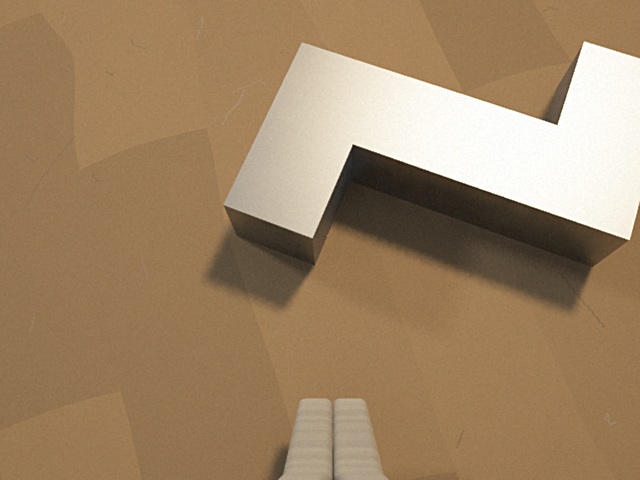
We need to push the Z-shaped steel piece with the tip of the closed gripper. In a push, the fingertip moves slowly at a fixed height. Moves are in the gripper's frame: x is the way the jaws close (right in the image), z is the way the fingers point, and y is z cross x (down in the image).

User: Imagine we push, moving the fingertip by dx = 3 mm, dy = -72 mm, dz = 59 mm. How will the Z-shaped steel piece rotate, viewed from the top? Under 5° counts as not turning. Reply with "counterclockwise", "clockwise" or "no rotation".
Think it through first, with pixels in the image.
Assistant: The push goes from (332, 439) to (340, 79).
In the image, it goes mostly up.
The center of mass is at (447, 155).
The push's line passes left of the center of mass.
Pushing up, left of the center of mass, turns it clockwise.
Answer: clockwise

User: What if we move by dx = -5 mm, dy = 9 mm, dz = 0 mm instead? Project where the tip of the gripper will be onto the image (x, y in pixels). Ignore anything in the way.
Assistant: (310, 473)

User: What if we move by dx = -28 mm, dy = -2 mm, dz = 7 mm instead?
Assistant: (210, 415)
